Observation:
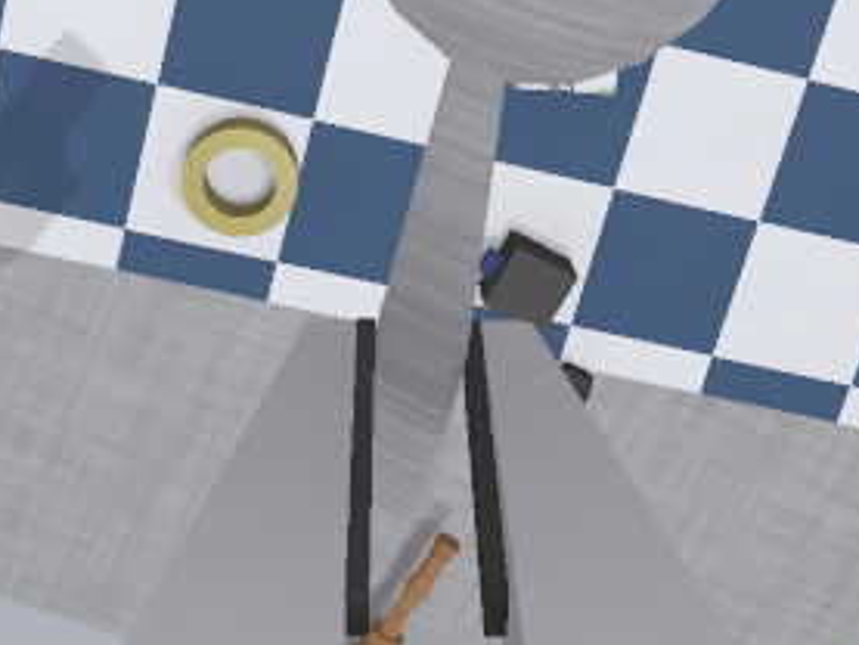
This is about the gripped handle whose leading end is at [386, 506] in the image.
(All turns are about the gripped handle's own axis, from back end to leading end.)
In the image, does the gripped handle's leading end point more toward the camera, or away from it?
Away

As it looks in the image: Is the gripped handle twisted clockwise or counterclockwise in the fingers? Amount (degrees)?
Clockwise, 27°

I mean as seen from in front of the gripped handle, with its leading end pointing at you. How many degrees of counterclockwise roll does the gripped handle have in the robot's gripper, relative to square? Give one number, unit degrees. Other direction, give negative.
27

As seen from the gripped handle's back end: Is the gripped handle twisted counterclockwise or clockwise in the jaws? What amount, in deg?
Clockwise, 27°

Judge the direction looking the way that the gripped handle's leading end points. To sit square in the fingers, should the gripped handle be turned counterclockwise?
Yes
